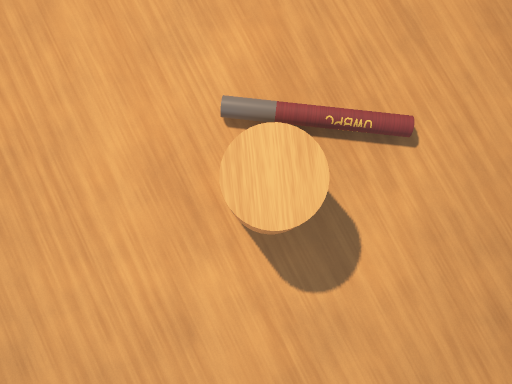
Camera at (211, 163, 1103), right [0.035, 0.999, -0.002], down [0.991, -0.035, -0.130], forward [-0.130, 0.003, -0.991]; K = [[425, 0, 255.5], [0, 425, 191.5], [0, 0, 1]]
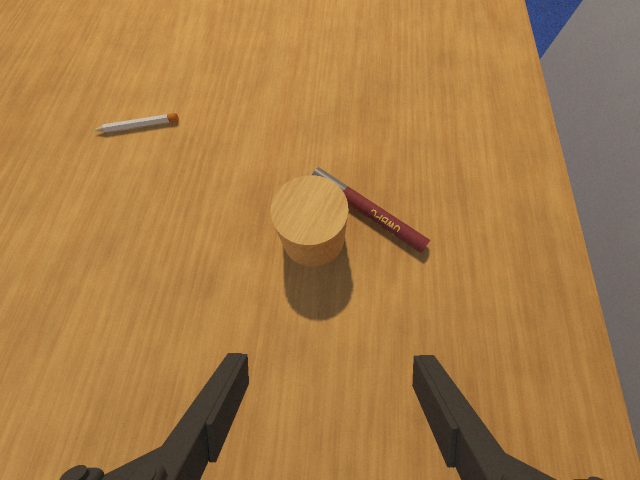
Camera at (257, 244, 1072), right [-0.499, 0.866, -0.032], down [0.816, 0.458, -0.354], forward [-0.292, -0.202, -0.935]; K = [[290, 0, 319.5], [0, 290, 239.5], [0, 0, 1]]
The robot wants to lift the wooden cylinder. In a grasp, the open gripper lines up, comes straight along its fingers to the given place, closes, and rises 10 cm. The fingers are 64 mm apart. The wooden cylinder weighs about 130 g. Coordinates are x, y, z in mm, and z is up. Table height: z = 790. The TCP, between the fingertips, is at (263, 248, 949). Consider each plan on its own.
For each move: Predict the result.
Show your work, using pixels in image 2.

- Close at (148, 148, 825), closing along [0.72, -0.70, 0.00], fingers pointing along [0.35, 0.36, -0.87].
Open fingertips: (266, 202) and (329, 185)
Their height above the table: 35 mm
Way in: clear.
The fingers overlap it by 9 mm from their tips.
They meet a corner or a slope.
That's too steep for friction to hold.
Answer: It slips out as the fingers close.

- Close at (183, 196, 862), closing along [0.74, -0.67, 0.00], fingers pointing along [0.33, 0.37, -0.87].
Open fingertips: (283, 242) and (360, 218)
Their height above the table: 72 mm
Way in: clear.
Between the pads: nothing. They close 4 mm short of it.
Answer: The fingers miss it, and close on air.
